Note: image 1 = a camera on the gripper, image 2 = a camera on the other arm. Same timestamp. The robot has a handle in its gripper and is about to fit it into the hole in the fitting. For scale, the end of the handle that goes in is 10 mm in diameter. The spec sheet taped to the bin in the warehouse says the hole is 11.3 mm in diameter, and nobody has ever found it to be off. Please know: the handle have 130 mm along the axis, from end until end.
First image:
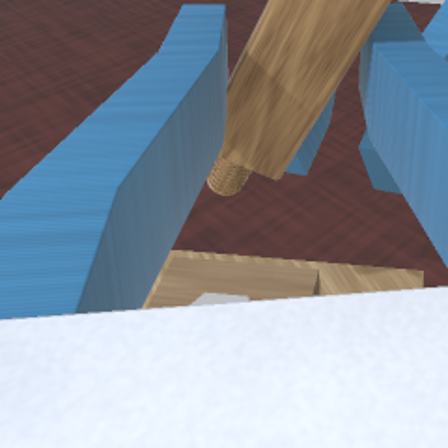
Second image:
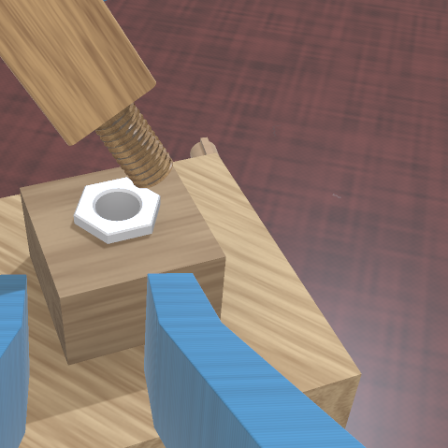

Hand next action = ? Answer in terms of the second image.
Tilt the handle's top 30° to the right and 3° toward the viewer, pivoting on its lower end. Move the handle 8 mm to the left and 20 mm away from the viewer. Then push it straight in.
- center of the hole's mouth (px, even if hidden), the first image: (213, 324)
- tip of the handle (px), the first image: (224, 179)
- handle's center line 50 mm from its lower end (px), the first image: (294, 54)
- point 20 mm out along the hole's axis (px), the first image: (205, 262)
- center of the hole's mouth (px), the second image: (117, 204)
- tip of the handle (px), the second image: (153, 173)
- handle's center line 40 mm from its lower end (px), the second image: (43, 17)
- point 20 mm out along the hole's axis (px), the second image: (114, 139)
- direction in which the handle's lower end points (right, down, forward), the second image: [0.46, 0.63, 0.62]
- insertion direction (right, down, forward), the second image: [-0.04, 0.70, 0.71]
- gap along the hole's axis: 26 mm
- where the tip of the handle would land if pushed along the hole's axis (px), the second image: (153, 260)
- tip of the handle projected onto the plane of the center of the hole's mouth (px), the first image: (233, 257)
